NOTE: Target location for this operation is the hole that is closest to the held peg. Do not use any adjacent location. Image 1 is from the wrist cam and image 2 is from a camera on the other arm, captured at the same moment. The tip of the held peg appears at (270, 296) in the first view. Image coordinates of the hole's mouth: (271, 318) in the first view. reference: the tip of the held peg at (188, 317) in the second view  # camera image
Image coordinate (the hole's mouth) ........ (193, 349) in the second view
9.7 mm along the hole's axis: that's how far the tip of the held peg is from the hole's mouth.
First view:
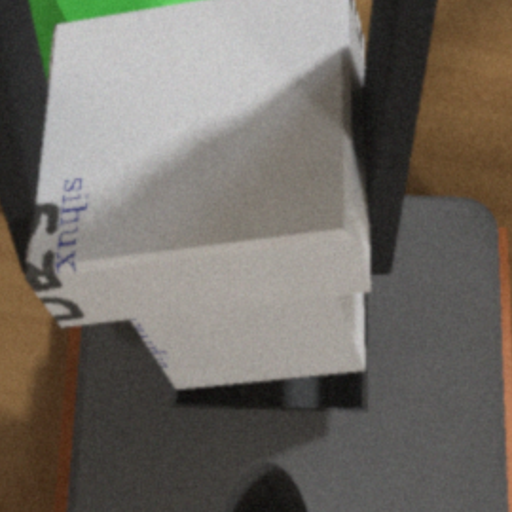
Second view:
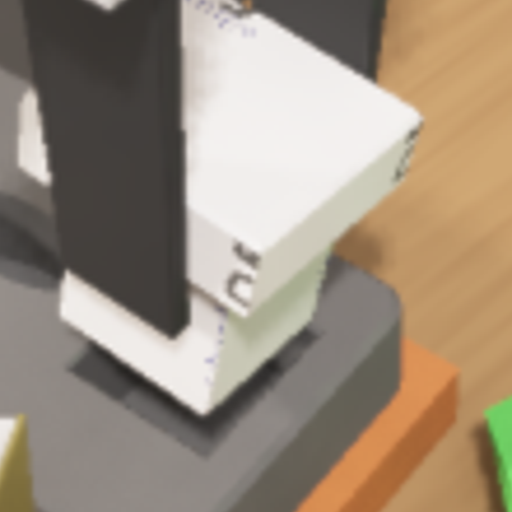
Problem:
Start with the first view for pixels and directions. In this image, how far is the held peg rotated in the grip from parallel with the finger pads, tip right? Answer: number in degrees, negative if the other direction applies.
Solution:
14
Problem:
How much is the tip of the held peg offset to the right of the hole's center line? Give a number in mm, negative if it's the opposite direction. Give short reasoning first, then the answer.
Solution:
Tip at (270, 296), hole at (271, 318)
Gap along the axis ≈ 9.7 mm
Pushed straight in, it lands at (270, 318)
Its miss has a component of 0.9 px left
Scale that way ≈ 5.5 px/mm
Offset = 0.9 / 5.5 = 0.2 mm
So: -0.2
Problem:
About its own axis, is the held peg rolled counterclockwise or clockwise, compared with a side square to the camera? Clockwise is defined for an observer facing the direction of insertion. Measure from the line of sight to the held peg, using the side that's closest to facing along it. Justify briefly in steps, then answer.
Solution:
Across its tip, its midline runs from (180, 307) to (363, 286)
Square to the camera, that would run from (185, 335) to (355, 257)
So it's rolled about 21° clockwise
So: clockwise
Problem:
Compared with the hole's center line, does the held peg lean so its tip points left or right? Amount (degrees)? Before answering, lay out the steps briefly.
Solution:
Tip at (270, 296)
30 mm back along its center line: (225, 197)
If it were straight, that would be at (271, 216)
The difference has a component of 46.3 px left
At about 6.51 px/mm, that's 46.3 / 6.51 = 7.1 mm
Its tail end leans asin(7.1 / 30) = 14° that way, so its tip points right
So: 14° right
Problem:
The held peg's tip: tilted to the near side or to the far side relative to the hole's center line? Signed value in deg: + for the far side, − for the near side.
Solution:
-8
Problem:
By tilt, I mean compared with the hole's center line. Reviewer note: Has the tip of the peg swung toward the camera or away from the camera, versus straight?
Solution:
The tip has swung 8° toward the camera.
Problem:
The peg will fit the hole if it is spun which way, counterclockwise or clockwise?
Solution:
clockwise
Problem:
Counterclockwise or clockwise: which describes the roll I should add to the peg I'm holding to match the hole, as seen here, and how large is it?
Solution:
Clockwise, 2°.
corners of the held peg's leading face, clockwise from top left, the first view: (184, 230), (361, 207), (365, 370), (176, 389)
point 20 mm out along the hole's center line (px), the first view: (271, 271)
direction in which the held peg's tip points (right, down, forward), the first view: [0.24, 0.44, 0.87]
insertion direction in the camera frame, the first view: [0.00, 0.33, 0.94]
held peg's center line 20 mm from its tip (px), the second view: (204, 237)
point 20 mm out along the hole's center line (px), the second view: (181, 282)
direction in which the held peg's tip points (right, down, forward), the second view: [-0.20, 0.59, 0.78]
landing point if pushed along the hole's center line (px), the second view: (194, 348)
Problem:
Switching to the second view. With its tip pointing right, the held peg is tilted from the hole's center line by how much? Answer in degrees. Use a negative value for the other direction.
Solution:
-15
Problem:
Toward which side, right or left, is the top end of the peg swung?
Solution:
right
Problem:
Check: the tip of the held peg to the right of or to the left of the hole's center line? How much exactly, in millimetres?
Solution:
0.1 mm right
